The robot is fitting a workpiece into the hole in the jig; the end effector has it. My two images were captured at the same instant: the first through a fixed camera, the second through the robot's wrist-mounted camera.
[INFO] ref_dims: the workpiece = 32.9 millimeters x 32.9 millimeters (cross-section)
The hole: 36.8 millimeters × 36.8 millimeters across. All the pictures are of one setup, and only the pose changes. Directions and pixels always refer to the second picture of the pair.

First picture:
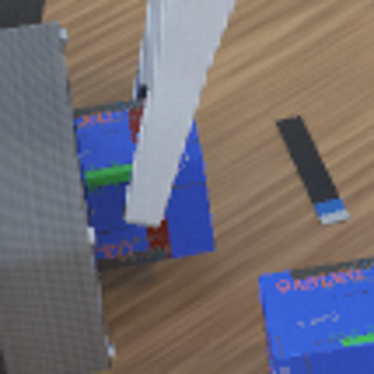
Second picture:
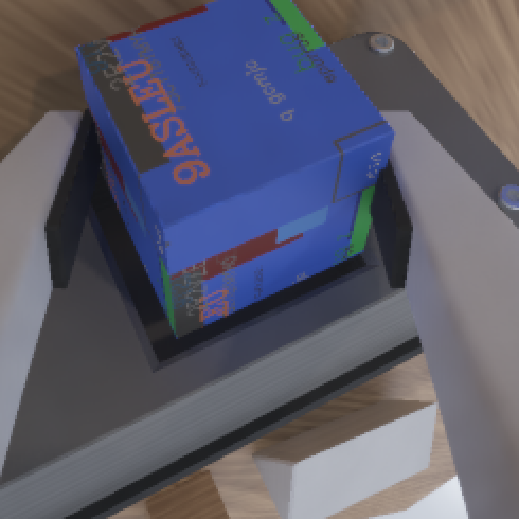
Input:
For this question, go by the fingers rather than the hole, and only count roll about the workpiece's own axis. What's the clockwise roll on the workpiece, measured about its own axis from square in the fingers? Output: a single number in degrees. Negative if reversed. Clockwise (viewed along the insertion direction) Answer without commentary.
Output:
-26
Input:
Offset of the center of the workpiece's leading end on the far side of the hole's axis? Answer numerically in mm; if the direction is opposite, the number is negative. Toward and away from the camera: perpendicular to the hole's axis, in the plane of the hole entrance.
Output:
0.4
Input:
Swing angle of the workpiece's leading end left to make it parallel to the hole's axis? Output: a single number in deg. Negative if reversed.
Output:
0
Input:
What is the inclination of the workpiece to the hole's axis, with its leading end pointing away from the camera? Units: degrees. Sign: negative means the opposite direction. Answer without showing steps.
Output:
0
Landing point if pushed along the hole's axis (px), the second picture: (227, 212)

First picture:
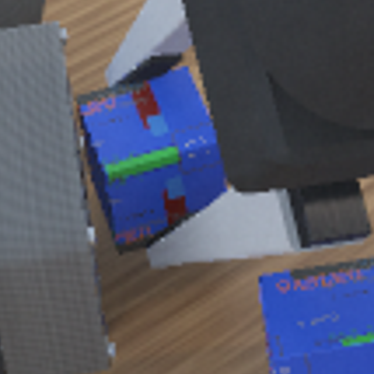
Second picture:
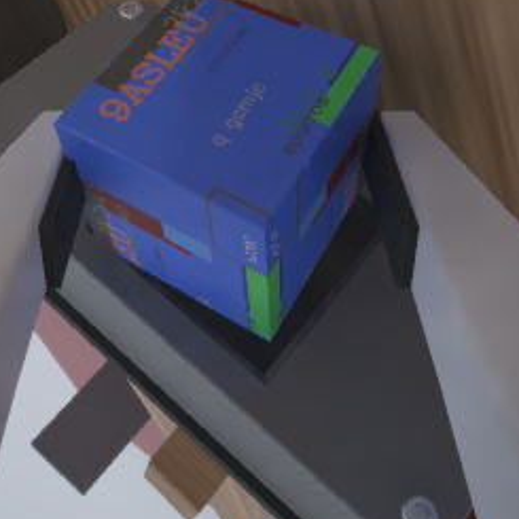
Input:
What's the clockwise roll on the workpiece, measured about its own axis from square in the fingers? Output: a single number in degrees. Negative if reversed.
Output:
32
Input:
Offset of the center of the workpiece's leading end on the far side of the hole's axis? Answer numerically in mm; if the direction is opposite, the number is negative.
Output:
-1.3
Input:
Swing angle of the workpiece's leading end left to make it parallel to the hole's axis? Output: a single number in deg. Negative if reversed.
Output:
8
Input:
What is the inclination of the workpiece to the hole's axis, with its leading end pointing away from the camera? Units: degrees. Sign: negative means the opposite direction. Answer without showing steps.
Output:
-3
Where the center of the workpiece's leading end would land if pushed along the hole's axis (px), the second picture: (232, 223)

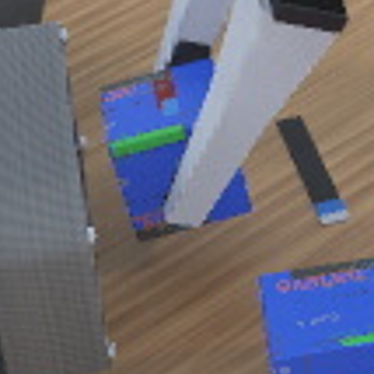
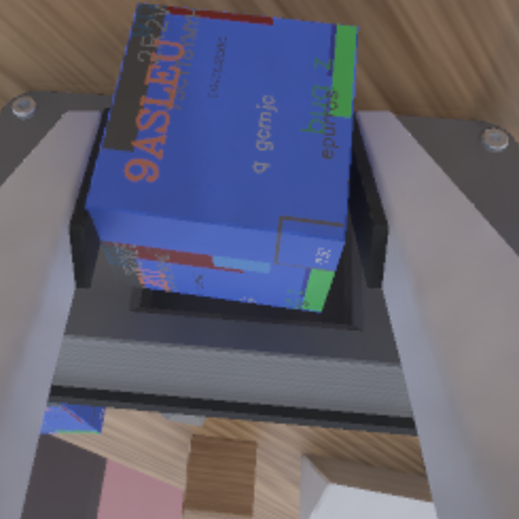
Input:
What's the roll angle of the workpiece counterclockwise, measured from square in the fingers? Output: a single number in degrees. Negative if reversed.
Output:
-8
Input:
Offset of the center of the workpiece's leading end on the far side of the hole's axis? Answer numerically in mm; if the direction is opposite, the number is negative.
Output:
-3.4
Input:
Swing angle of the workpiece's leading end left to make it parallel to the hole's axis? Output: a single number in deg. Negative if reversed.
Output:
0
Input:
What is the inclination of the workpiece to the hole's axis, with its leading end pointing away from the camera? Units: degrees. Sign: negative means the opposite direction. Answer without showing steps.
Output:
7
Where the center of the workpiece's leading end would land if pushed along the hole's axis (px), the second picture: (232, 232)

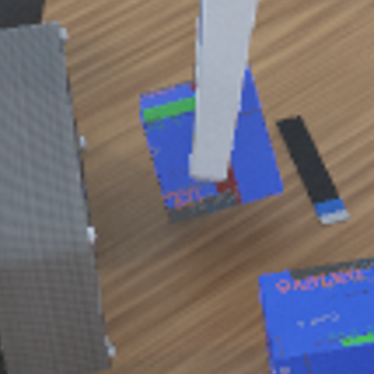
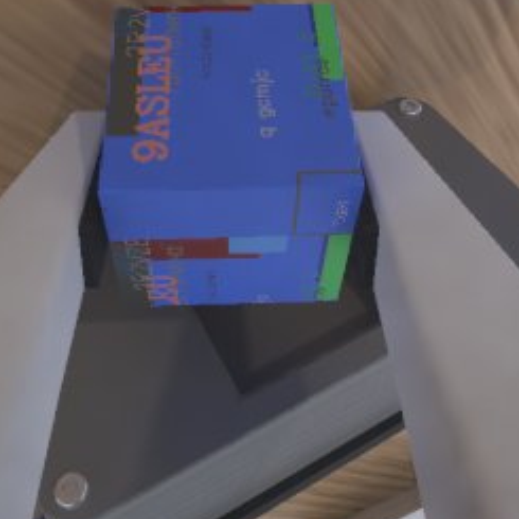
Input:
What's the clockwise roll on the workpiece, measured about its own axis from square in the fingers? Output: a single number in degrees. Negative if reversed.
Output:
-2
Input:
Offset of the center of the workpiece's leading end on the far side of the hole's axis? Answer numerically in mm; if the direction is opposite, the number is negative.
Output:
-3.6
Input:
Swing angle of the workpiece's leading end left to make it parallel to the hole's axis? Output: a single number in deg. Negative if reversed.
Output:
-3
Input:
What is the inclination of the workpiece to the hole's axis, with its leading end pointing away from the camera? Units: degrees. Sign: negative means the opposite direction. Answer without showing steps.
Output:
7
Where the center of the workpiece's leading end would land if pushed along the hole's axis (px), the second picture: (233, 281)
